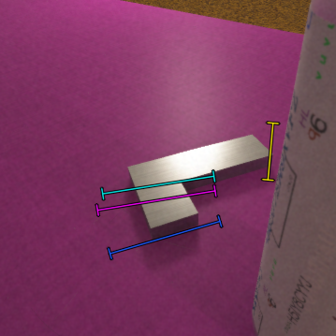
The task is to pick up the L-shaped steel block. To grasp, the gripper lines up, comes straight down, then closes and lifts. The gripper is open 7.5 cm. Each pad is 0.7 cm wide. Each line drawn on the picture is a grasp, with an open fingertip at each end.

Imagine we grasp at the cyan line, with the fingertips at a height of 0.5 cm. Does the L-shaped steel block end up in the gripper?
No.
